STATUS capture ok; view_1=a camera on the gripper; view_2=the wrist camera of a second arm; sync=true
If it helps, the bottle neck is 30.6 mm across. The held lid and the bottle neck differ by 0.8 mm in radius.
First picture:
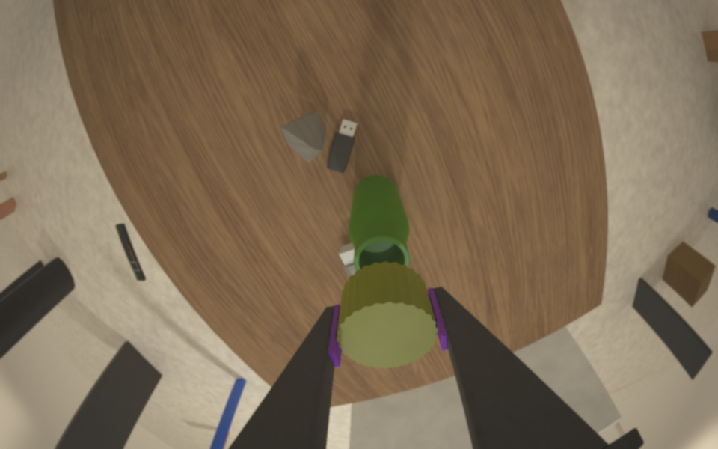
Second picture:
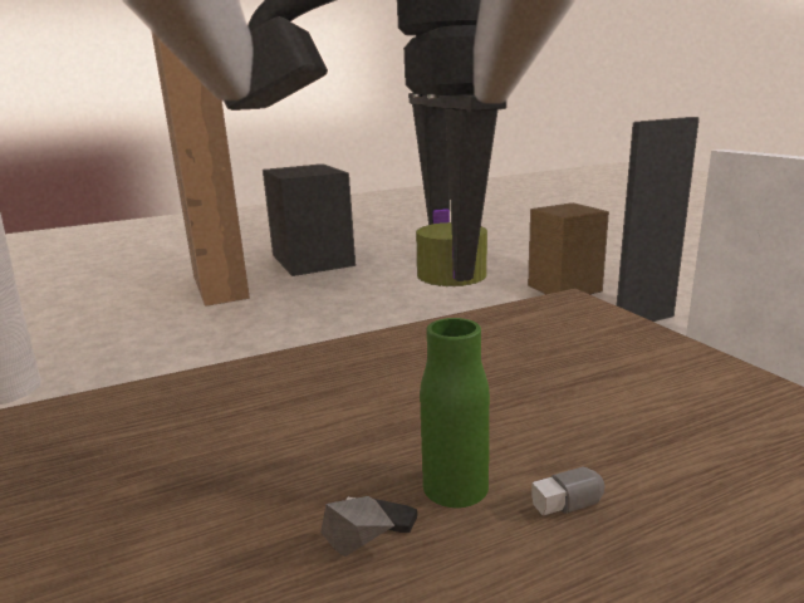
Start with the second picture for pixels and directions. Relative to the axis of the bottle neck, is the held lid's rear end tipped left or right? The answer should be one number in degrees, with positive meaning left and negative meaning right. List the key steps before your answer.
Leading end at (451, 275)
20 mm back along its center line: (451, 239)
If it were straight, that would be at (451, 239)
The difference has a component of 0.4 px right
At about 1.89 px/mm, that's 0.4 / 1.89 = 0.2 mm
Its rear end leans asin(0.2 / 20) = 1° that way, so its leading end points left
Answer: -1
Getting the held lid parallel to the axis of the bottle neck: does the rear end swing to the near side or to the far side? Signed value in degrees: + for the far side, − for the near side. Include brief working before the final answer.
If it were straight, the held lid would be seen about 72° from end-on
It's seen about 72° from end-on
Its rear end leans 72 - 72 = 0°
Answer: 0
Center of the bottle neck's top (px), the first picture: (381, 261)
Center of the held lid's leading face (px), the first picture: (384, 297)
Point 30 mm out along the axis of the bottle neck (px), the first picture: (384, 297)
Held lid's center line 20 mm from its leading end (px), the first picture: (387, 330)
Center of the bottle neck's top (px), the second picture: (453, 327)
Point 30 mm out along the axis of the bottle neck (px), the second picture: (452, 276)
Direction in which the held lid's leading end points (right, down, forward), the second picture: [0.03, 0.94, 0.35]
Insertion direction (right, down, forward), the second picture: [0.04, 0.94, 0.35]
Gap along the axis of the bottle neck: 30.8 mm
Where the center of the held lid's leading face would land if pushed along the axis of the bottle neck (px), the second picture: (452, 327)
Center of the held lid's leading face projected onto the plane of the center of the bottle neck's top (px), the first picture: (381, 260)
